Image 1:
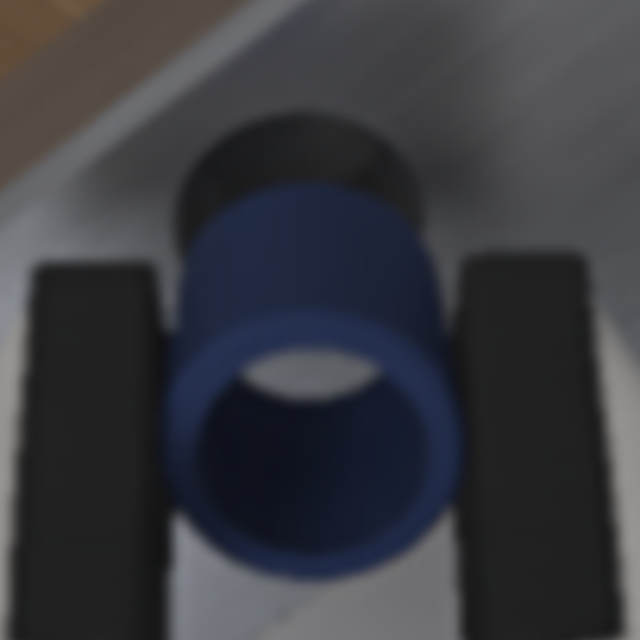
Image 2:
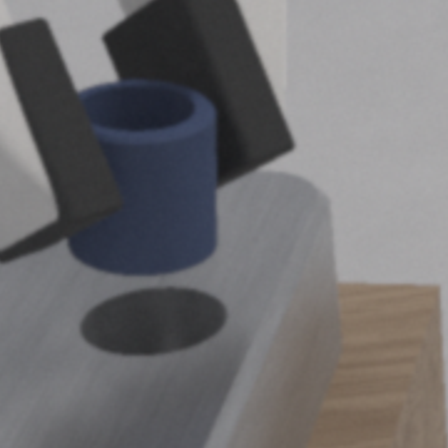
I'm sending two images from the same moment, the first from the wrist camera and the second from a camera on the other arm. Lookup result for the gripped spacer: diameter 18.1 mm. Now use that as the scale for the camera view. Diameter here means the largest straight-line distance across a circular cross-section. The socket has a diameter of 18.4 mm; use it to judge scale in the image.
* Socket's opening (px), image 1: (299, 225)
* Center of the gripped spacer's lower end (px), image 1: (309, 307)
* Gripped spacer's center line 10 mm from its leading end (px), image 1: (310, 387)
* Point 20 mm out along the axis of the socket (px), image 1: (318, 390)
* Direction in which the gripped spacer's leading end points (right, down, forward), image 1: [0.00, -0.31, 0.95]
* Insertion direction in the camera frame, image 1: [-0.05, -0.38, 0.92]
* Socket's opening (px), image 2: (154, 320)
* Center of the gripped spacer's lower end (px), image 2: (143, 242)
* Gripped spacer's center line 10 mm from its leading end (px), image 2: (139, 166)
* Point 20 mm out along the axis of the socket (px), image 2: (133, 171)
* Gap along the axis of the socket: 10.8 mm
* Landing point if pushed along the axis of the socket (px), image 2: (154, 320)
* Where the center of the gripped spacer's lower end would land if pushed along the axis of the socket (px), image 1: (299, 225)

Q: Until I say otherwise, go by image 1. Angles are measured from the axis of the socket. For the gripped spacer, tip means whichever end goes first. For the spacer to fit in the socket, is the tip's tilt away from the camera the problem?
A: Yes

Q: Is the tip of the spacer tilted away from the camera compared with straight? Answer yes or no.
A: yes

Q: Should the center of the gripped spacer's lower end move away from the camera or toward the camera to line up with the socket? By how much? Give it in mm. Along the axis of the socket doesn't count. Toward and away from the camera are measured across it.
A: 0.1 mm away

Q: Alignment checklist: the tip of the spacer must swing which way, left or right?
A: left

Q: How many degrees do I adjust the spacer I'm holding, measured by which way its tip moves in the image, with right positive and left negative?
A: -3°
